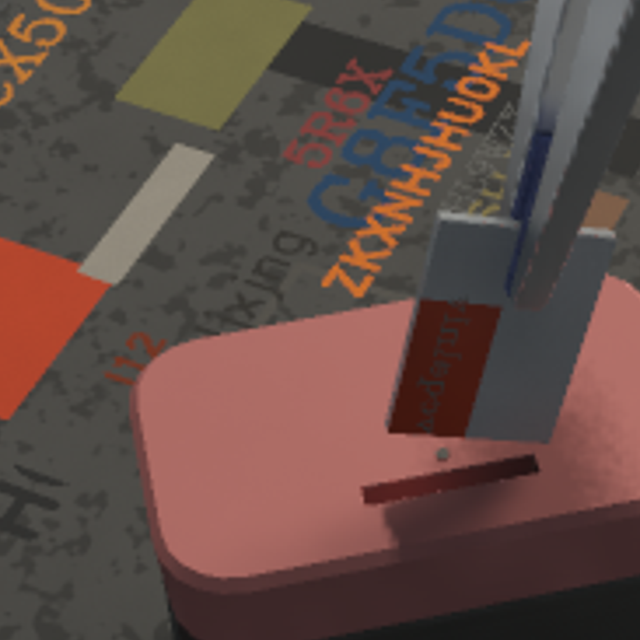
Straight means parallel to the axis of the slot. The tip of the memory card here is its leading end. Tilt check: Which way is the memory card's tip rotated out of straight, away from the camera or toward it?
The tip is rotated 14° toward the camera.
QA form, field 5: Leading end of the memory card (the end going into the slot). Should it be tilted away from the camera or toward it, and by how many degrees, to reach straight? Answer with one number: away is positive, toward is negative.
14°
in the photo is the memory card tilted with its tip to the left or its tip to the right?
left
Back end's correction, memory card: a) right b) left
b
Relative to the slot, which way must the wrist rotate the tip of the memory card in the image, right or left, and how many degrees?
Right, 16 degrees
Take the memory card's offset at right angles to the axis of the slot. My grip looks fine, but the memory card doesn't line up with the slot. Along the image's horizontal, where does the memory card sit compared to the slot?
To the right of it.
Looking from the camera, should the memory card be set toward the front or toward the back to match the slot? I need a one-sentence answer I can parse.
It should be set toward the front.
